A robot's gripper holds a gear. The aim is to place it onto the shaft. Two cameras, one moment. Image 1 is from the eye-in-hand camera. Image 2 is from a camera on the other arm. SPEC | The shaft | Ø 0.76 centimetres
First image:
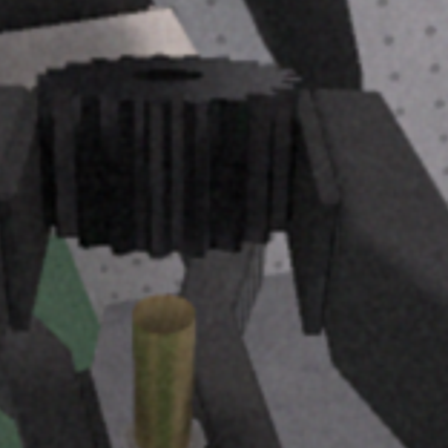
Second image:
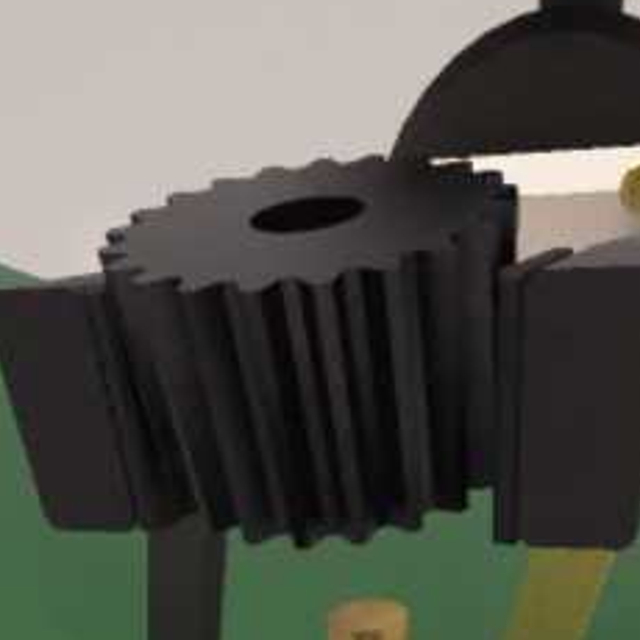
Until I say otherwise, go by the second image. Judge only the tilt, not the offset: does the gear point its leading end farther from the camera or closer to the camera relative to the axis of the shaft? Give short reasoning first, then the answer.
If it were straight, the gear would be seen about 79° from end-on
It's seen about 66° from end-on
Its back end leans 79 - 66 = 13° closer to the camera, so its leading end points farther from the camera
Answer: Farther
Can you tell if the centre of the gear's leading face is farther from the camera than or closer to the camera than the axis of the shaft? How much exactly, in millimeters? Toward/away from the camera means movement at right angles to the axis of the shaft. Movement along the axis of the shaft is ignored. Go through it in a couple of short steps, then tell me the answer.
The second image: leading end at [343, 455], shaft at [366, 615]
The first image: leading end at [167, 212], shaft at [163, 313]
Let g be the gap along the axis, d the offset away from the second image's camera, and s the offset to the right in the second image
s ≈ -0.8 mm
In the second image it looks 12.2 mm out along the axis: 0.94 g + 0.35 d = 12.2
In the first image it looks 11.3 mm out along the axis: 0.78 g - 0.59 d - 0.2 s = 11.3
Solving: g = 13.4 mm, d = -1.2 mm
Answer: 1.2 mm closer
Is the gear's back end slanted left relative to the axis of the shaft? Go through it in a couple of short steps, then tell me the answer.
Leading end at [343, 455]
10 mm back along its center line: [321, 310]
If it were straight, that would be at [330, 303]
The difference has a component of 8.9 px left
At about 13.84 px/mm, that's 8.9 / 13.84 = 0.6 mm
Its back end leans asin(0.6 / 10) = 3° that way, so its leading end points right
Answer: Yes
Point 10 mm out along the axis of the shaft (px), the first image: [164, 244]
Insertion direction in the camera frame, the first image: [-0.02, 0.84, 0.55]
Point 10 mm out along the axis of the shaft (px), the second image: [356, 496]
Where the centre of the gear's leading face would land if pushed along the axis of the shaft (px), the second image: [358, 620]
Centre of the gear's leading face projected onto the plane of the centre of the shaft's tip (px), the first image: [166, 306]
